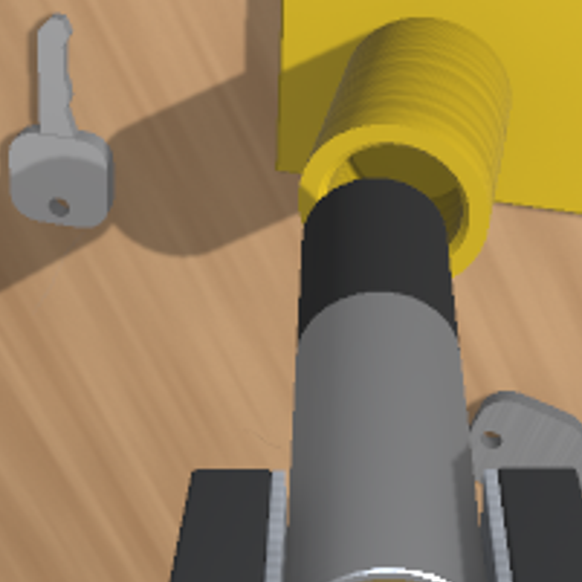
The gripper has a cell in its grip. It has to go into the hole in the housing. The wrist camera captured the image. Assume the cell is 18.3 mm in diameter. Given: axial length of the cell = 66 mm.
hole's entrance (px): [392, 209]
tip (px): [374, 238]
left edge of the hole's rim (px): [326, 189]
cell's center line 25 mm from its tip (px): [378, 362]
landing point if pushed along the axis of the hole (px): [397, 162]

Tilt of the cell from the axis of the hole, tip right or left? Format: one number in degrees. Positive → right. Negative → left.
-10

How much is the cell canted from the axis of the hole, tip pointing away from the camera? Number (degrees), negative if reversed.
4

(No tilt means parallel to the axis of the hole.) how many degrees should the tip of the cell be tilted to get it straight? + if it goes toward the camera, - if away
+4°

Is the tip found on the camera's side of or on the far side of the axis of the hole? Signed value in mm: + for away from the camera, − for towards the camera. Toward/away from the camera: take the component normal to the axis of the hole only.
-7.6
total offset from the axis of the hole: 7.7 mm
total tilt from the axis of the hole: 11 degrees
